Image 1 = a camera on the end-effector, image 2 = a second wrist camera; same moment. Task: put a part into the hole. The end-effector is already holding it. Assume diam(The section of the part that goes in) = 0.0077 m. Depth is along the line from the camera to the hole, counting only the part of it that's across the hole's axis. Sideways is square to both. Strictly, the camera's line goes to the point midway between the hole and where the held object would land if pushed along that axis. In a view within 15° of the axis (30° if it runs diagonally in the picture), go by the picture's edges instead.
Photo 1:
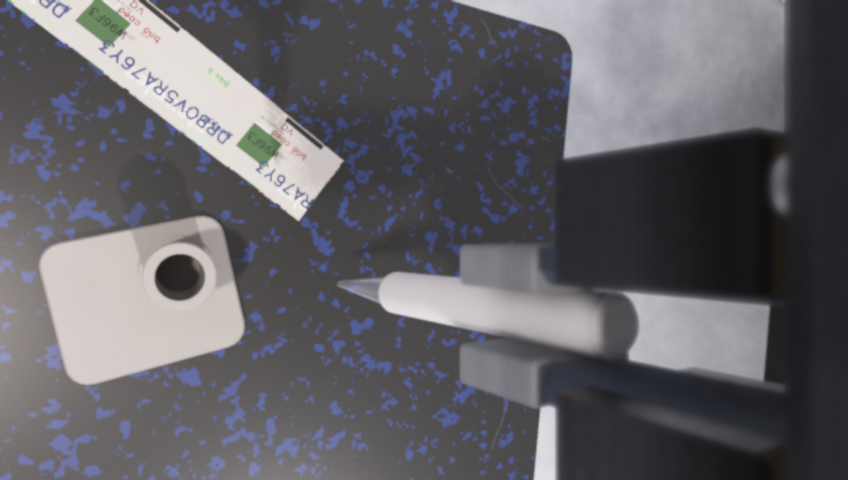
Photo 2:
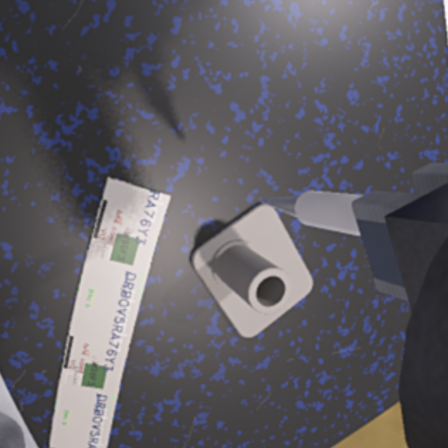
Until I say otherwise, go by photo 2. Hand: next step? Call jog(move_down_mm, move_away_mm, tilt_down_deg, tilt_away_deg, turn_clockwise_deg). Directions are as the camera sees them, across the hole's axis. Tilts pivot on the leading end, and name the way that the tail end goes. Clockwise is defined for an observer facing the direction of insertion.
jog(27.3, 32.6, 5, 7, 0)
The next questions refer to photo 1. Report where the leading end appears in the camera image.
[339, 283]
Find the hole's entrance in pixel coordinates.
[180, 277]
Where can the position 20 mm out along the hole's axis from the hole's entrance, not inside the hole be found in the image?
[181, 281]
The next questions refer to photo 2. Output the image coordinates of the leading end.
[263, 201]
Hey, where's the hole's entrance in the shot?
[270, 291]
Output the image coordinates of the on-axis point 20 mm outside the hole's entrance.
[295, 309]
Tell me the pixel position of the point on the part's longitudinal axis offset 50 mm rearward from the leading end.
[339, 212]
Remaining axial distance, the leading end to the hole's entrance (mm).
14.7 mm
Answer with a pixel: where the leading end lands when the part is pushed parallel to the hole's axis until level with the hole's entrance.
[246, 193]
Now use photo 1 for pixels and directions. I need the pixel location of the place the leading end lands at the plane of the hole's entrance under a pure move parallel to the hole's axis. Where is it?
[326, 280]
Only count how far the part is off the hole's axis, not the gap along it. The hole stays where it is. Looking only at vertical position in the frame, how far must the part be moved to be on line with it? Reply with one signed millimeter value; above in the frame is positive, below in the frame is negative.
+2.0 mm
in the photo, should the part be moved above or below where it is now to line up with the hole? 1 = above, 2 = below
1
